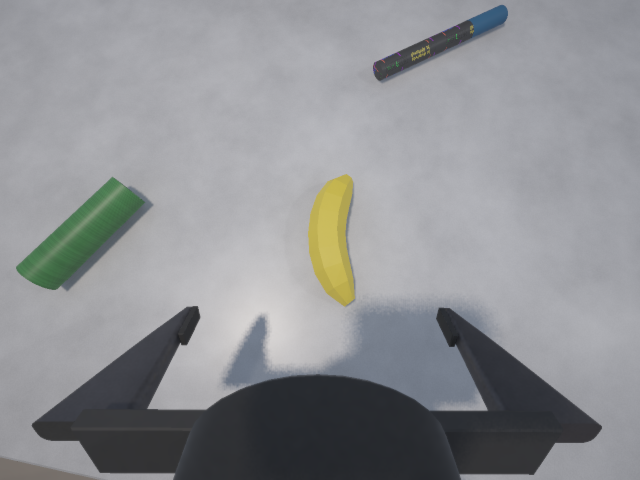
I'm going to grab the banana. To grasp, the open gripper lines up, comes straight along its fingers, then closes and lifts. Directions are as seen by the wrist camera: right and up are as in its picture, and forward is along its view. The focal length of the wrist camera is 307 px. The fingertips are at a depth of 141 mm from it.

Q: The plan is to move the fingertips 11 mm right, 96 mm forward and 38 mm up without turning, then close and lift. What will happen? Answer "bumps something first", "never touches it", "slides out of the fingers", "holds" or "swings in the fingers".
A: holds

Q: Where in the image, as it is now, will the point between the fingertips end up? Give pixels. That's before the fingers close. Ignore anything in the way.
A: (333, 233)

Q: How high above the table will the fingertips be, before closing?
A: 4 mm

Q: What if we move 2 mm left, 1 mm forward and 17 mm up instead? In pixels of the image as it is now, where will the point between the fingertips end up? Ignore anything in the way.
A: (314, 274)

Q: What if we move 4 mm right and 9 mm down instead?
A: (327, 331)

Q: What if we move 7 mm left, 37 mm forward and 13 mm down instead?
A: (306, 319)
